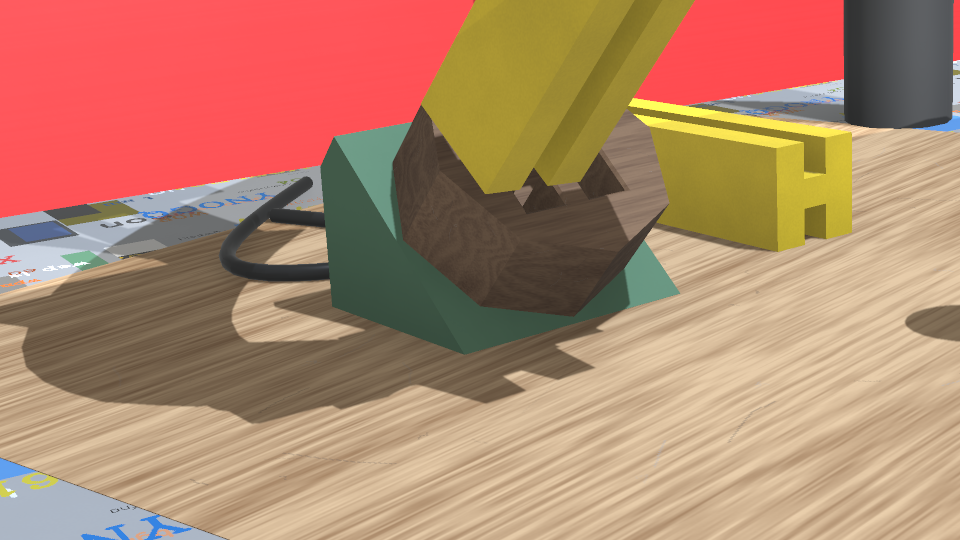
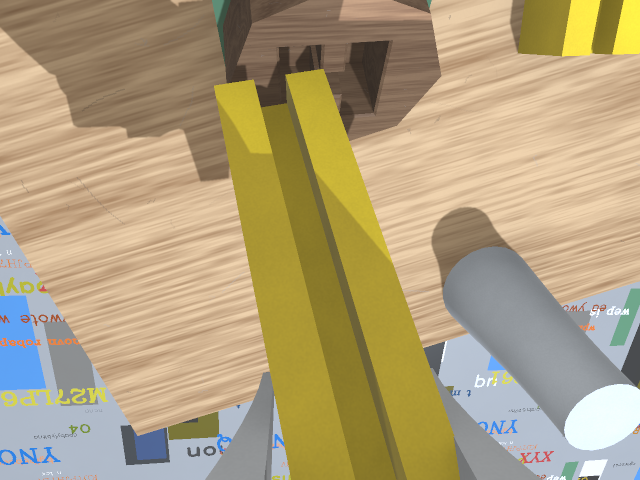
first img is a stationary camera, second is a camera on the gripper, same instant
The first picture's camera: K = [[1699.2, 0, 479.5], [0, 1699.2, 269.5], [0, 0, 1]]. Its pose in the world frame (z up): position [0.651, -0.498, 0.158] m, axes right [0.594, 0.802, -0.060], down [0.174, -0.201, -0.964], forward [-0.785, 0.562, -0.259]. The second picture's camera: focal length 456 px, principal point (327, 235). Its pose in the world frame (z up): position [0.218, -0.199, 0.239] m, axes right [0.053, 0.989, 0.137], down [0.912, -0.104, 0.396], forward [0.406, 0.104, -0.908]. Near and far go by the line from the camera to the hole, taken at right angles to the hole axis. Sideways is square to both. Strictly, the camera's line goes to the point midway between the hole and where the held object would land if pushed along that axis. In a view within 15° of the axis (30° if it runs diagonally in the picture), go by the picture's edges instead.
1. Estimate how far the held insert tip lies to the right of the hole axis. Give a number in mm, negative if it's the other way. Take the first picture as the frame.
-13.5
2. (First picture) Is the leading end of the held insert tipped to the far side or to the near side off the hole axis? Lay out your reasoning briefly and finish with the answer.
If it were straight, the held insert would be seen about 48° from end-on
It's seen about 56° from end-on
Its back end leans 56 - 48 = 8° to the far side, so its leading end points to the near side
Answer: Near side
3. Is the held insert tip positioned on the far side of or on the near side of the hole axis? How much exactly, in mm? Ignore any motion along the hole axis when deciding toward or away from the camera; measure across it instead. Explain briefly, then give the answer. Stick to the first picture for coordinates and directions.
The first picture: leading end at (501, 143), hole at (546, 151)
The second picture: leading end at (273, 116), hole at (331, 85)
Let g be the gap along the axis, d the offset away from the first picture's camera, and s the offset to the right in the first picture
s ≈ -13.5 mm
In the first picture it looks -4.7 mm out along the axis: 0.75 g + 0.66 d + 0.01 s = -4.7
In the second picture it looks 6.5 mm out along the axis: 0.75 g - 0.29 d + 0.59 s = 6.5
Solving: g = 11.5 mm, d = -20.0 mm
Answer: 20.0 mm to the near side
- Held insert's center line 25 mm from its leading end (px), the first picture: (536, 81)
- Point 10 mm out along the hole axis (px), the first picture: (558, 130)
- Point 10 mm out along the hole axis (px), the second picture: (335, 106)
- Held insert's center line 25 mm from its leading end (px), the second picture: (287, 168)
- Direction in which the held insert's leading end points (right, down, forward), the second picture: [-0.25, -0.86, 0.45]
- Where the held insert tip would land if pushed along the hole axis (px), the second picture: (270, 92)
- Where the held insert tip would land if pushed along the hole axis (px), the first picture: (487, 167)
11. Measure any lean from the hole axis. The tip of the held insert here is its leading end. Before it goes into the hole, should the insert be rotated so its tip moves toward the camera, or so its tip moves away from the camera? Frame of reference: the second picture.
It should be rotated so its tip moves toward the camera.
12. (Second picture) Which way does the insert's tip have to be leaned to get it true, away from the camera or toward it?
Toward
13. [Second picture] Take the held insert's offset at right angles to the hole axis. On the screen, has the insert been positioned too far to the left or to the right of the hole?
It has been positioned too far to the left.
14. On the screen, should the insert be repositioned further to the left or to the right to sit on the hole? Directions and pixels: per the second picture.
It should be repositioned further to the right.
